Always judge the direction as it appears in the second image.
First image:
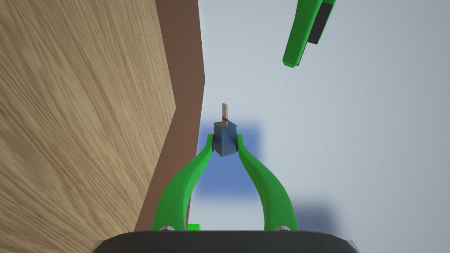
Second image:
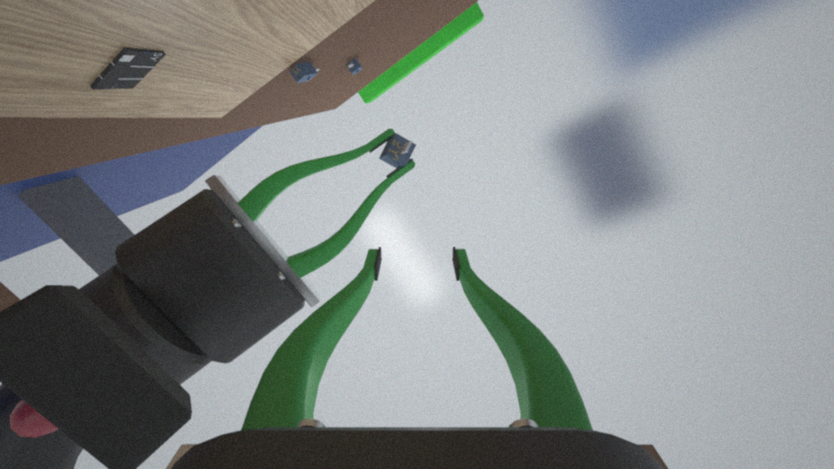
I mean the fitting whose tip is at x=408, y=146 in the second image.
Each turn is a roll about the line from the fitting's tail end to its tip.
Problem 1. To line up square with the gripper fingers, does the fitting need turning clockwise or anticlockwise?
clockwise
